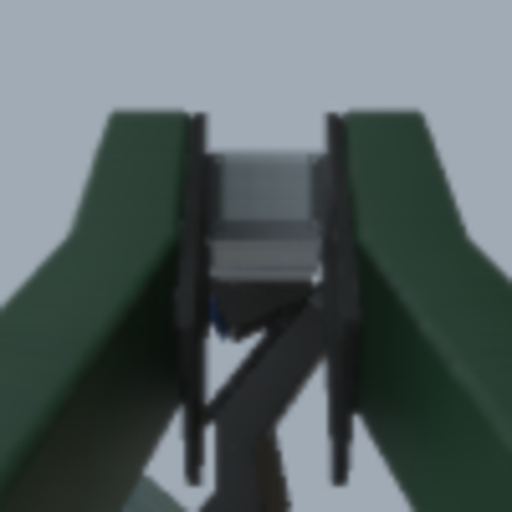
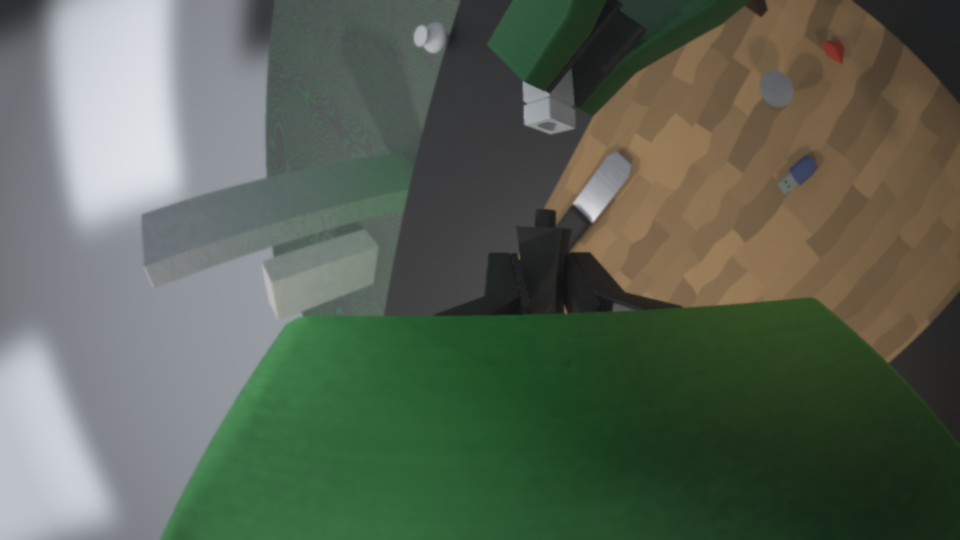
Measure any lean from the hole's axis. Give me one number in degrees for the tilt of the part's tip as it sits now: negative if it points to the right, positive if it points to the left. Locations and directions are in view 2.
-3°
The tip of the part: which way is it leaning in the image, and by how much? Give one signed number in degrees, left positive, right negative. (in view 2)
-3°
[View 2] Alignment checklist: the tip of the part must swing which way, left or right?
left
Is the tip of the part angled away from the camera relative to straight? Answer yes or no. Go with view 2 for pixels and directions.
no
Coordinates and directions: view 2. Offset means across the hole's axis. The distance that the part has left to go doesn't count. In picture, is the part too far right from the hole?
No
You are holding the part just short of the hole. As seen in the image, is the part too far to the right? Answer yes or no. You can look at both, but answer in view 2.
No
